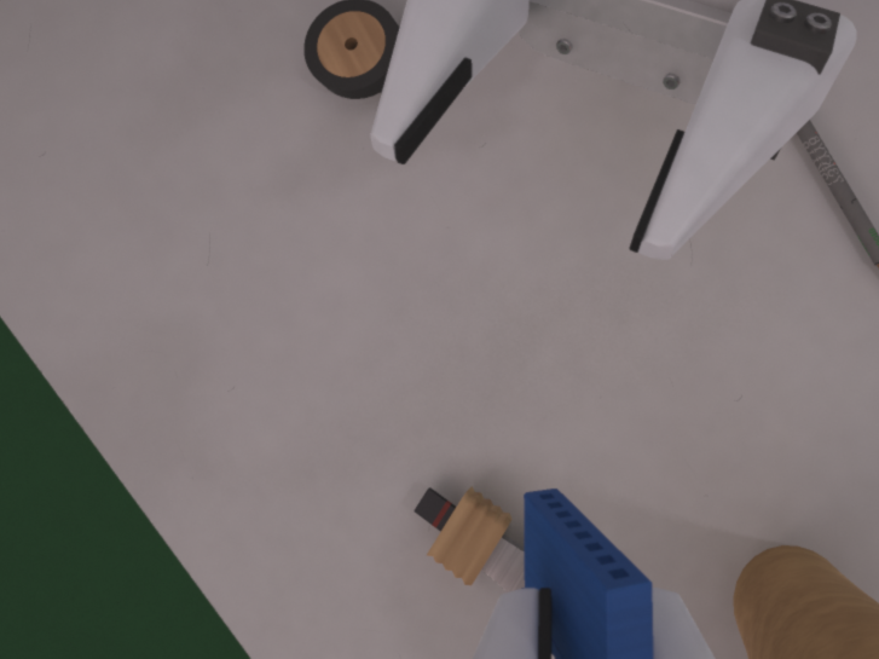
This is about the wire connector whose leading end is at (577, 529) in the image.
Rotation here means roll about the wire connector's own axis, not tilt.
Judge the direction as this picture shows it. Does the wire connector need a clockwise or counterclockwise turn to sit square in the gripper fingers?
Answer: Clockwise
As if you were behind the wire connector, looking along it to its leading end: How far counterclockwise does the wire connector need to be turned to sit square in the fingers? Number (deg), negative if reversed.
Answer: 20
